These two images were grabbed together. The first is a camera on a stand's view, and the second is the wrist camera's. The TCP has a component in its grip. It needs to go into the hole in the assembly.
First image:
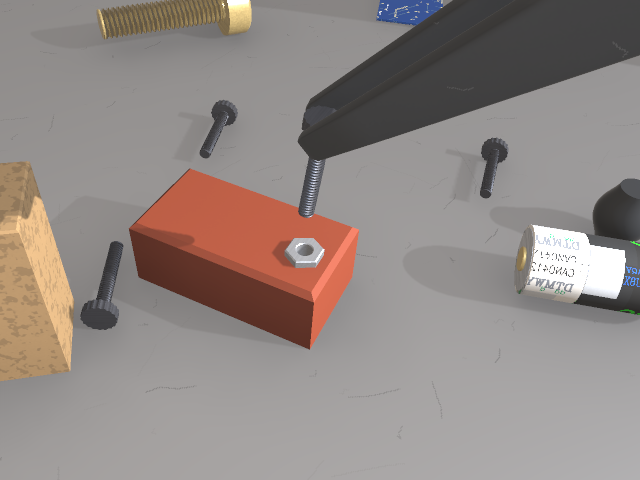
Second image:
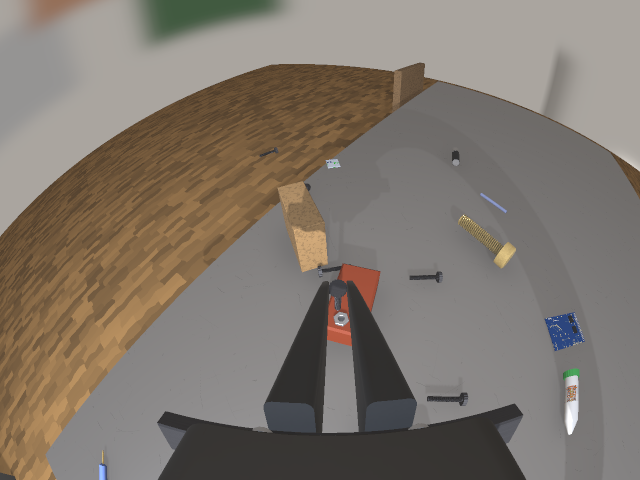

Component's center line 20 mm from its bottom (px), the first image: [316, 161]
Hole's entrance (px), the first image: [304, 249]
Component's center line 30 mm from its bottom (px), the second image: [337, 290]

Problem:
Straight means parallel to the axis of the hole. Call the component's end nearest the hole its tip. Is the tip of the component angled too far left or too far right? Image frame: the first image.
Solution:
Too far left

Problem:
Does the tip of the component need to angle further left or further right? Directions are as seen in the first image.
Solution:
Further right

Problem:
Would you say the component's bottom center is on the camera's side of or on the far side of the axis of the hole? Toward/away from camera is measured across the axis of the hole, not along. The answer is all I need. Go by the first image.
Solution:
Camera's side
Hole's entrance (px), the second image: [341, 318]
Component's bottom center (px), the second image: [337, 307]
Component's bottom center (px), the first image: [305, 212]

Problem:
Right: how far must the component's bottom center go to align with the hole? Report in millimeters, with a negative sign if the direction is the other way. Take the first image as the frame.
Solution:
0.4
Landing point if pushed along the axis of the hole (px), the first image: [303, 254]
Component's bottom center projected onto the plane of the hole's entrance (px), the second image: [338, 318]

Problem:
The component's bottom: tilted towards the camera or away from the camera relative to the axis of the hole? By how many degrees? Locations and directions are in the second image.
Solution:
Away, 6°

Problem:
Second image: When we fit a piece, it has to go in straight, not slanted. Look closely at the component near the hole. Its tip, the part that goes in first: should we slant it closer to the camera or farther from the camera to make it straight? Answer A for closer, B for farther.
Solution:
A
